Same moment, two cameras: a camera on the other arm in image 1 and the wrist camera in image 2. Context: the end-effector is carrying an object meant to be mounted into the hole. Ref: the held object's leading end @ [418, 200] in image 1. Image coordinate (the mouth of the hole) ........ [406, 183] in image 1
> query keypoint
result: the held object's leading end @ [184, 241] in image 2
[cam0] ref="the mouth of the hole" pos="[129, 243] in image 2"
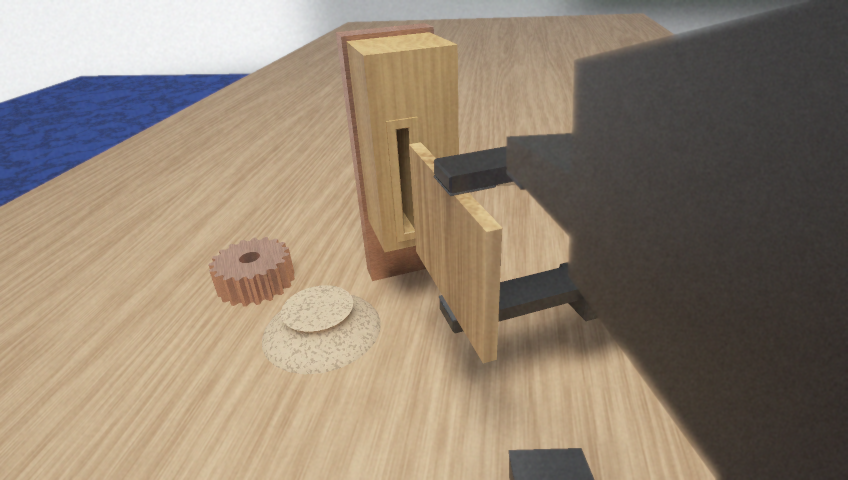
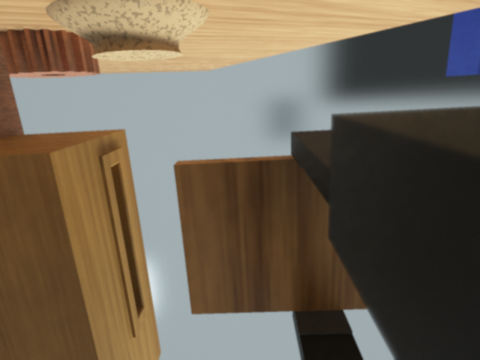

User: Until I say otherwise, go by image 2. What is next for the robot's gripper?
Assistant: It's lined up and straight, so guide it straight in.
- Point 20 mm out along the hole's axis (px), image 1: [418, 199]
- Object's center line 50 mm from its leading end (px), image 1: [455, 250]
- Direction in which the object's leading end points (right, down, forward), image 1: [-0.32, -0.49, 0.81]
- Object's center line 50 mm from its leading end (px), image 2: [321, 236]
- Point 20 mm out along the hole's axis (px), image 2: [182, 241]
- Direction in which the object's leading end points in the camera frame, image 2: [-1.00, 0.05, 0.04]
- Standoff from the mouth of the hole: 20.7 mm
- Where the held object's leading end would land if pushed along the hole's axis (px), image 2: [129, 243]
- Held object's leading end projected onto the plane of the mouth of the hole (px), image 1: [406, 183]
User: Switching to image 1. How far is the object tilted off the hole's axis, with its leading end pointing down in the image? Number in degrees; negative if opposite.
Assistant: 0
